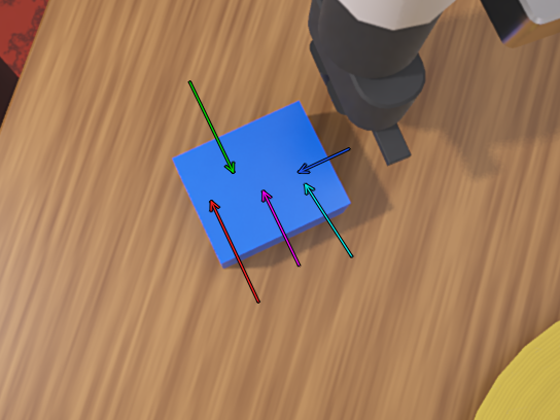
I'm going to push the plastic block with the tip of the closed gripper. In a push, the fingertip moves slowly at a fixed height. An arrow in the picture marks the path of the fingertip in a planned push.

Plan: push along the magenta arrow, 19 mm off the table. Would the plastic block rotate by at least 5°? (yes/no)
no
